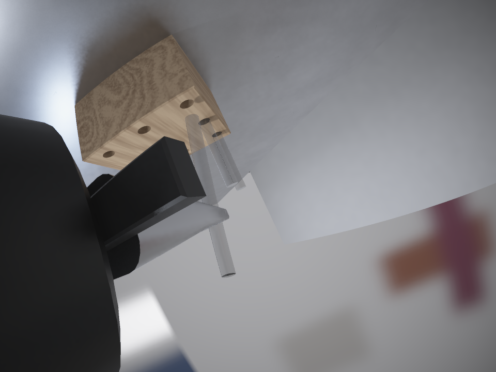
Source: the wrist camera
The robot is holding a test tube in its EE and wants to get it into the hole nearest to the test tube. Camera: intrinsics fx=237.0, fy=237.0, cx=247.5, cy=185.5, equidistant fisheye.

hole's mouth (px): (186,104)
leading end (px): (191,116)
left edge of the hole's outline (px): (180,107)
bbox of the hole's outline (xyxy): [179, 99, 193, 108]
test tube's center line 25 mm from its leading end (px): (199,153)
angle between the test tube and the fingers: 90 degrees
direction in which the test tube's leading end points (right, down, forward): [-0.24, -0.97, 0.09]
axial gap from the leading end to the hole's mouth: 10.4 mm
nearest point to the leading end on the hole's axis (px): (192,116)
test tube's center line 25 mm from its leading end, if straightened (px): (205,150)
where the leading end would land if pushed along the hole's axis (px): (186,104)
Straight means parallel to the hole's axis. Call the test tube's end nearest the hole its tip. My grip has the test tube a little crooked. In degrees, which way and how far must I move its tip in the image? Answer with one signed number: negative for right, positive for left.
10°
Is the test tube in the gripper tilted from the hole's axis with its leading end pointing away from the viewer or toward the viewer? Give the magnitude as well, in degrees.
toward, 4 degrees
